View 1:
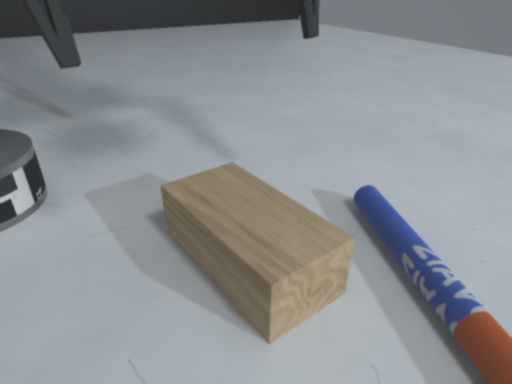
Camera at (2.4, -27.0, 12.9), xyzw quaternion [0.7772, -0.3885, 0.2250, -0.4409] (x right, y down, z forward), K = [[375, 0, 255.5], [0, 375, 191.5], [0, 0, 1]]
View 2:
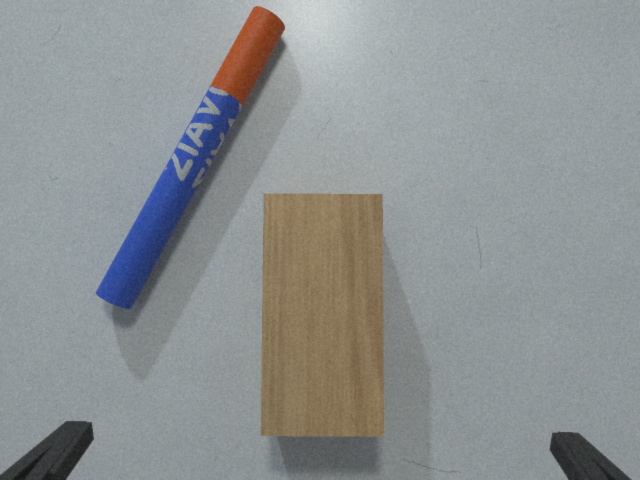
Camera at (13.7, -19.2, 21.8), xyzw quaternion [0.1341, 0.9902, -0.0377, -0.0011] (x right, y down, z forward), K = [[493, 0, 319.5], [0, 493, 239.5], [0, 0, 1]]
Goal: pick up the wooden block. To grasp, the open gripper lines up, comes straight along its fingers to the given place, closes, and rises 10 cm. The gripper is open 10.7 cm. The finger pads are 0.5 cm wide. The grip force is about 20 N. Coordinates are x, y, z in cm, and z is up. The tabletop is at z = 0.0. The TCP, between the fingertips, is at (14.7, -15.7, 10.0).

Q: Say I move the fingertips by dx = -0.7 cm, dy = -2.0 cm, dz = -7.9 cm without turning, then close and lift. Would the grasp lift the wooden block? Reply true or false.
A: true

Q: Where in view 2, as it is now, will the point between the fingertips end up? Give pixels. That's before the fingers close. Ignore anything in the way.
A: (326, 316)
